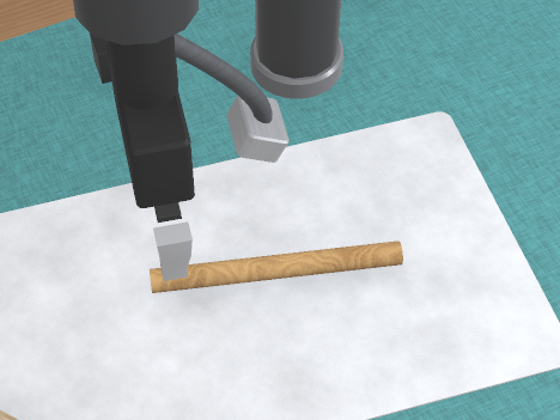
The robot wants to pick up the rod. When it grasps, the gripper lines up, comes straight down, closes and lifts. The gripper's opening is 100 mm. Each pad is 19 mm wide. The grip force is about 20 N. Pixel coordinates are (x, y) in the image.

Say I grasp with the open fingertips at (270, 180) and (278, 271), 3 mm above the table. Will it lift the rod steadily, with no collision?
No
